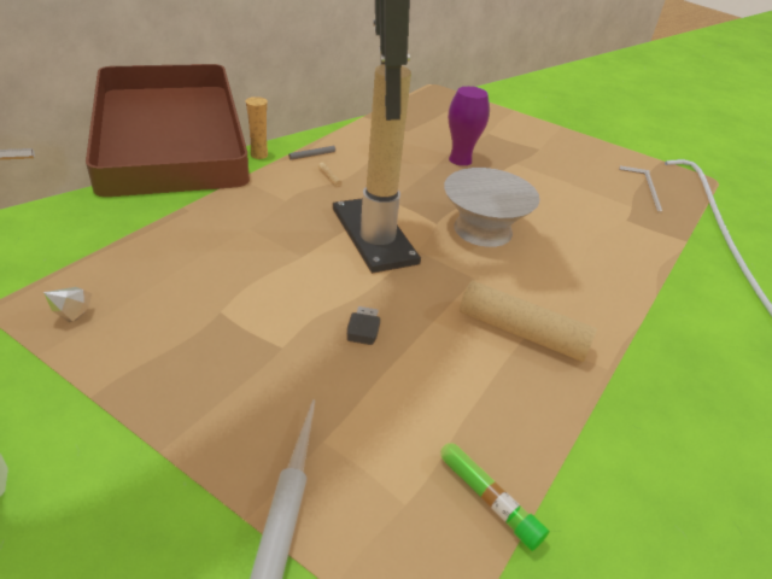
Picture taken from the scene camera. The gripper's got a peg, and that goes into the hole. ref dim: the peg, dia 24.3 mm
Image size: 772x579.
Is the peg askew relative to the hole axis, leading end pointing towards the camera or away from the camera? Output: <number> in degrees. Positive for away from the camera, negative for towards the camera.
0.6
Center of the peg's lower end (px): (382, 188)
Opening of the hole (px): (381, 192)
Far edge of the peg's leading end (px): (382, 179)
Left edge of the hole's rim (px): (365, 191)
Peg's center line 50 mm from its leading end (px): (387, 126)
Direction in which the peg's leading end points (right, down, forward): [-0.09, 0.76, 0.65]
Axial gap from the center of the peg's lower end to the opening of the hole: 4.2 mm
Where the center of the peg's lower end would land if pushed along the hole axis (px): (381, 192)
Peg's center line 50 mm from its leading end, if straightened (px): (387, 126)
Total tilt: 0.6°
